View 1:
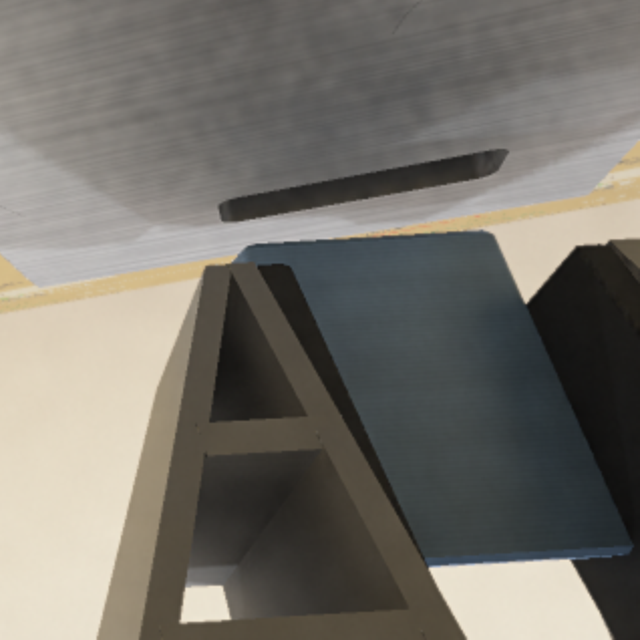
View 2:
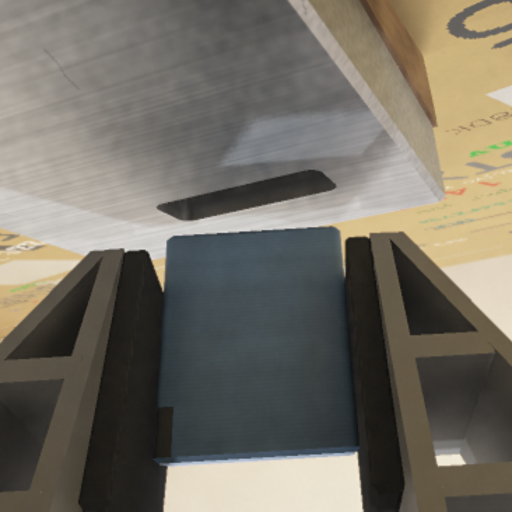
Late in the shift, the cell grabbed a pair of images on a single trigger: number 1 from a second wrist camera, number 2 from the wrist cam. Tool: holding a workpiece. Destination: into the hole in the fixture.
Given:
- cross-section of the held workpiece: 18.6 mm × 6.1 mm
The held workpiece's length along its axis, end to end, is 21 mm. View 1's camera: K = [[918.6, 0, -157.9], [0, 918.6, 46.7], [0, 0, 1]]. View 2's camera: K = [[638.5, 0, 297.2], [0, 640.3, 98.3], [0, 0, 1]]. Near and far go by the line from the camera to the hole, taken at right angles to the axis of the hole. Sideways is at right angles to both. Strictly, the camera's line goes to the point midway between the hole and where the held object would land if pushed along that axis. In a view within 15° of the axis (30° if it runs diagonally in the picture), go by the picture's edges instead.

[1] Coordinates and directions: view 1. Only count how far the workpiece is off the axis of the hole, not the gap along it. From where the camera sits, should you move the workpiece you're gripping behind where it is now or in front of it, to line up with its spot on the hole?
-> In front
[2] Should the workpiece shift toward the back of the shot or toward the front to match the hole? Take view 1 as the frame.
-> Toward the front
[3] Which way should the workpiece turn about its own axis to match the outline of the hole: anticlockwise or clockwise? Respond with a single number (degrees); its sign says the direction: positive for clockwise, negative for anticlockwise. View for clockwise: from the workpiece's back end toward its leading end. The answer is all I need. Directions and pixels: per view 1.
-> -21
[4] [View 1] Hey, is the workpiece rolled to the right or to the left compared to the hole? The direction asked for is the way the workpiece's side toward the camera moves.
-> Right
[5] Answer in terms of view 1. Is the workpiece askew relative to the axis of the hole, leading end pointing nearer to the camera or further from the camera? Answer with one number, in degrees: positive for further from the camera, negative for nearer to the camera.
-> 3
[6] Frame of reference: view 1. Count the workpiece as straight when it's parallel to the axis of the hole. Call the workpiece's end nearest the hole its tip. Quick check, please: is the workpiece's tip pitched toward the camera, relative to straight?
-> No
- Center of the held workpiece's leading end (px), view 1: (353, 248)
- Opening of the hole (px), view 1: (355, 188)
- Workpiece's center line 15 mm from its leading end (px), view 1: (429, 462)
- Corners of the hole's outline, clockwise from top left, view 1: (216, 201), (512, 145), (494, 175), (222, 224)
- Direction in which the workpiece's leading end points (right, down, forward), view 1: [-0.05, -0.85, 0.53]
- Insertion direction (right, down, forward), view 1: [-0.07, -0.87, 0.48]
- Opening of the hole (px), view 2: (245, 197)
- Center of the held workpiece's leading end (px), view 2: (255, 239)
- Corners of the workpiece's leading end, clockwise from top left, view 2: (169, 236), (336, 225), (335, 242), (179, 252)
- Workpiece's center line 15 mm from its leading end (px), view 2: (257, 387)
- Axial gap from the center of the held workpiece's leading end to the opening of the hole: 3.4 mm
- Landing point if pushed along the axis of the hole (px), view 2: (254, 209)
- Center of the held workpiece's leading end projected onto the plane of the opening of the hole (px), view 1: (338, 205)
